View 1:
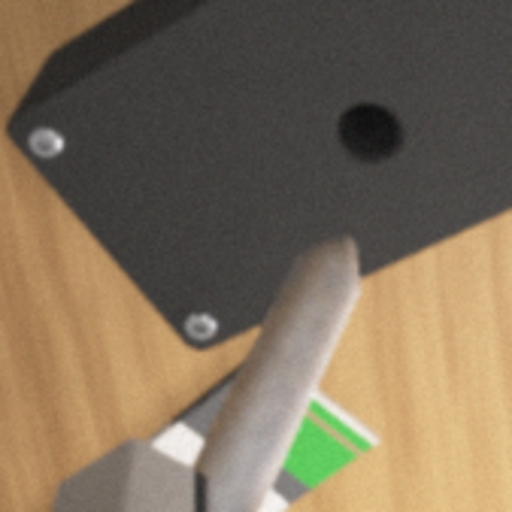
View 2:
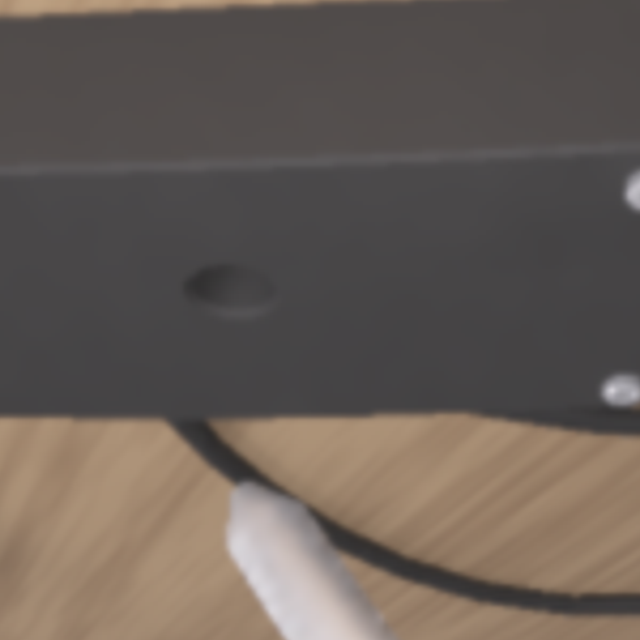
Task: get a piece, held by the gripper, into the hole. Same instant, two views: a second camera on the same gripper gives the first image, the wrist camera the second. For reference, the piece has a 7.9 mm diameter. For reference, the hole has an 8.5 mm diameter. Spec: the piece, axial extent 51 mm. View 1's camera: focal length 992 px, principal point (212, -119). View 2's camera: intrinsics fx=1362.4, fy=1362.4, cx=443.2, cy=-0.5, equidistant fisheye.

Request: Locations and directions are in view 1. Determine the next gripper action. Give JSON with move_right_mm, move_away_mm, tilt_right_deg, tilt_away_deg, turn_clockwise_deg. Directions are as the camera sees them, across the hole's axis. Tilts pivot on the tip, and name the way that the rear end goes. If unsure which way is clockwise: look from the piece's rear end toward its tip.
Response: {"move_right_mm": 2.2, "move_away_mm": -0.5, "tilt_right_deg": 21, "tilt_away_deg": -25, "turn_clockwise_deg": 0}
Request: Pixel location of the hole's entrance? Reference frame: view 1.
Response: (367, 132)
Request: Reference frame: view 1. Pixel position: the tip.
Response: (344, 239)
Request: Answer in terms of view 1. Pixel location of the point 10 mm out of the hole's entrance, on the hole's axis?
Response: (366, 178)
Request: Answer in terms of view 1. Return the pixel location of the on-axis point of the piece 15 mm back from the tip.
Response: (287, 358)
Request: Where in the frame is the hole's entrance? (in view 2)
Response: (232, 292)
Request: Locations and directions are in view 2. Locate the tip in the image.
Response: (242, 491)
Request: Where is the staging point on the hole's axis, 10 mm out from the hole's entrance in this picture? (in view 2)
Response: (225, 380)
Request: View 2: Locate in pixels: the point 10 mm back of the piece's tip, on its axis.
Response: (296, 572)
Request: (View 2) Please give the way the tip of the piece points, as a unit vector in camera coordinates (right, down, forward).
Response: [-0.54, -0.50, 0.67]
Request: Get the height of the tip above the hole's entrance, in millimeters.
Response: 21 mm
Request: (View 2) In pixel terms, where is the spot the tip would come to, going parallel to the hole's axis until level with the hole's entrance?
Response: (254, 297)
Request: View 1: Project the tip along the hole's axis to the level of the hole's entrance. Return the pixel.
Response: (350, 134)
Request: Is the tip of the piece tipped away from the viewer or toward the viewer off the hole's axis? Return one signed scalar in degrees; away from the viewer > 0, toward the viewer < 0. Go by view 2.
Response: 14
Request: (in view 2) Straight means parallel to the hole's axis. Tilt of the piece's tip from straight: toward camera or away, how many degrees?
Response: Away, 14°
